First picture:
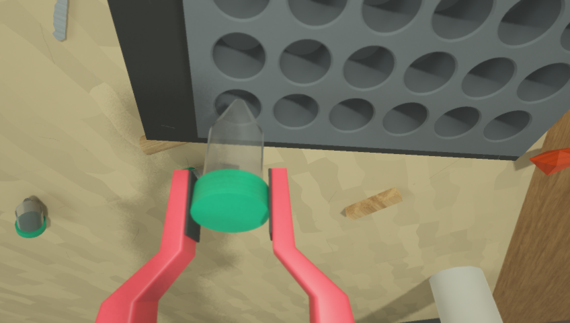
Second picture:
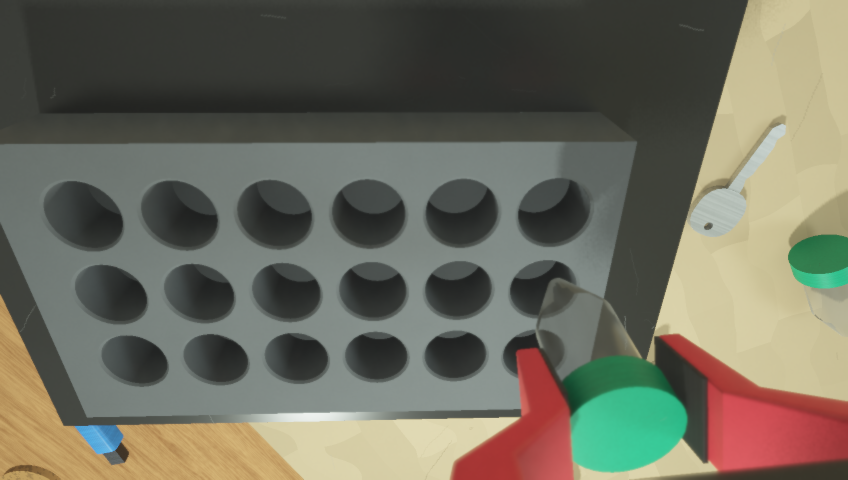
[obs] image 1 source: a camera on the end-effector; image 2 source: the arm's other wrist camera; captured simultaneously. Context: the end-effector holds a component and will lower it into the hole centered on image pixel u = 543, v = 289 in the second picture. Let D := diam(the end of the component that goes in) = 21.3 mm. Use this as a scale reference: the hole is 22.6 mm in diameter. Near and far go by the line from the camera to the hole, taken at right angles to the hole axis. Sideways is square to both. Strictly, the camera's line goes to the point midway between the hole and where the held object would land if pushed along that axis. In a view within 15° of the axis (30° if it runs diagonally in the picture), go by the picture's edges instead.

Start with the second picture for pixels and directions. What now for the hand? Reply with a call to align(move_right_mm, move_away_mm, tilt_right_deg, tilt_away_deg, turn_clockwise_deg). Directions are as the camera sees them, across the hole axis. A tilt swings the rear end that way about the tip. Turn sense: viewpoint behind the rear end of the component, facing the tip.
align(-4.3, 11.2, 0, 0, 0)
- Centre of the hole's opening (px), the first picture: (239, 58)
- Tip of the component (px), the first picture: (239, 103)
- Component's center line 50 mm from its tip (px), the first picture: (231, 203)
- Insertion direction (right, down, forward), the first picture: [-0.03, -0.78, 0.63]
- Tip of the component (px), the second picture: (556, 285)
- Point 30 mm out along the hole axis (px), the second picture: (568, 349)
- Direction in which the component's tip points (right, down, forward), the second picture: [-0.03, -0.48, 0.88]
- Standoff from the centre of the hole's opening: 15 mm
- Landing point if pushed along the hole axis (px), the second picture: (544, 259)
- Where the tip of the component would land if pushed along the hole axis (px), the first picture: (241, 81)
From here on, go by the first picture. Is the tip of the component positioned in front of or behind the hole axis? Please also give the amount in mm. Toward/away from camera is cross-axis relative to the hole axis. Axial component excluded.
Behind, 12 mm
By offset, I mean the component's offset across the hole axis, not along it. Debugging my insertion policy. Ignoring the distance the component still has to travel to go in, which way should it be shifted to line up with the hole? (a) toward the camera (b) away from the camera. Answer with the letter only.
a
